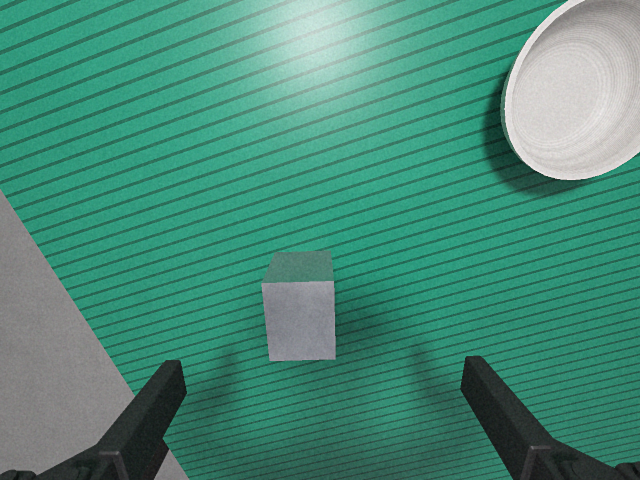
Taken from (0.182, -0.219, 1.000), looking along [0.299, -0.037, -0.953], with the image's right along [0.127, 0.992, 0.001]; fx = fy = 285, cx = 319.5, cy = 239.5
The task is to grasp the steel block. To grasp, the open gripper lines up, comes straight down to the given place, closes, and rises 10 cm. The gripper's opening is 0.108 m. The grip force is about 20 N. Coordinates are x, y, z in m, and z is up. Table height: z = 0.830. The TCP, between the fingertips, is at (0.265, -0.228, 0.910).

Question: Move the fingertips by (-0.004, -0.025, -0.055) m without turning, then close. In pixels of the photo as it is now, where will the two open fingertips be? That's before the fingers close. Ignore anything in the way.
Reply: (183, 302) and (372, 299)

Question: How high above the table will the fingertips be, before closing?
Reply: 0.025 m

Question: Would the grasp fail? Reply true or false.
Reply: false
